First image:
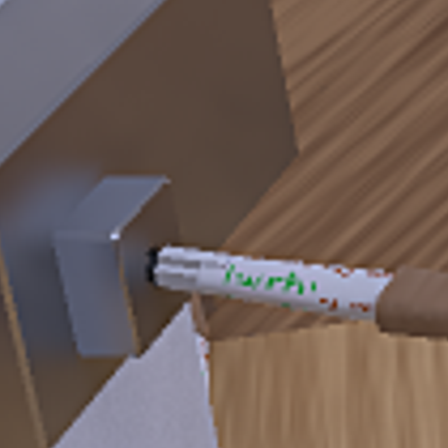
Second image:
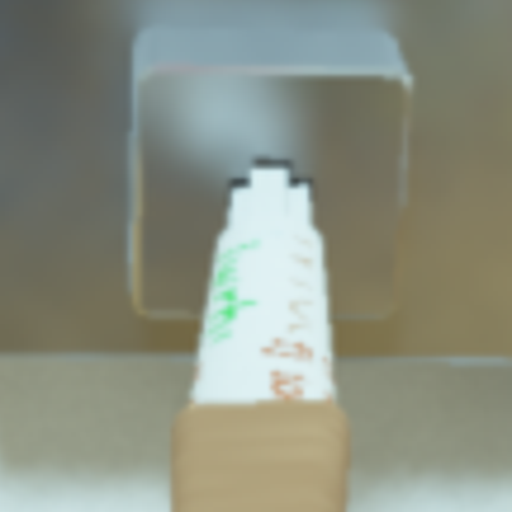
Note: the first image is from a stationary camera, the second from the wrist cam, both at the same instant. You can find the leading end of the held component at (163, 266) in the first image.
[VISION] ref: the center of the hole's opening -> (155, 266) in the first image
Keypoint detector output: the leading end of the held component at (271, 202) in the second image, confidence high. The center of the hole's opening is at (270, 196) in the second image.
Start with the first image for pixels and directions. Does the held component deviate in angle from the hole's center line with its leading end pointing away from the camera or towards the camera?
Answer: Away
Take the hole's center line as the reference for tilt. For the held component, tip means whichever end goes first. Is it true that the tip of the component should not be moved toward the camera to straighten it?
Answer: No
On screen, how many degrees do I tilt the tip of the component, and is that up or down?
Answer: 6°, down
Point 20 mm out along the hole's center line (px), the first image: (313, 269)
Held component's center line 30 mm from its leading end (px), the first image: (396, 299)
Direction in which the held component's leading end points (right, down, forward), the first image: [-0.93, -0.15, 0.34]
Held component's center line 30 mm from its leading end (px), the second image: (260, 447)
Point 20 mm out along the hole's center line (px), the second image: (298, 324)
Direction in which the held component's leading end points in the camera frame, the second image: [0.01, -0.44, 0.90]
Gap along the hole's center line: 1.1 mm
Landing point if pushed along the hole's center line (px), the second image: (270, 195)
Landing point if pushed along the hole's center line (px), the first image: (155, 266)
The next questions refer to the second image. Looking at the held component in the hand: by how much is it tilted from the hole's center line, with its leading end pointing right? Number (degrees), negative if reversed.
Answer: 6
